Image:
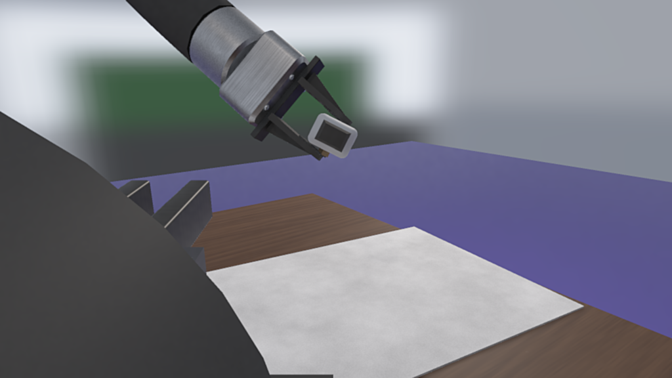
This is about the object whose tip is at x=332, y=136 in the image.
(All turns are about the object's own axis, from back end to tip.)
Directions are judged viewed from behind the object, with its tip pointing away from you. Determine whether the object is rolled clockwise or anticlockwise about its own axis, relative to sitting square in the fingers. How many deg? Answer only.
clockwise, 14 deg

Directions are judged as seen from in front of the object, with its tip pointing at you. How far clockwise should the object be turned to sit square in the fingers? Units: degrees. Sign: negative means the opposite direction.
14

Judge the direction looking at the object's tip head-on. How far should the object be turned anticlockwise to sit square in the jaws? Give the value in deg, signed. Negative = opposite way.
-14
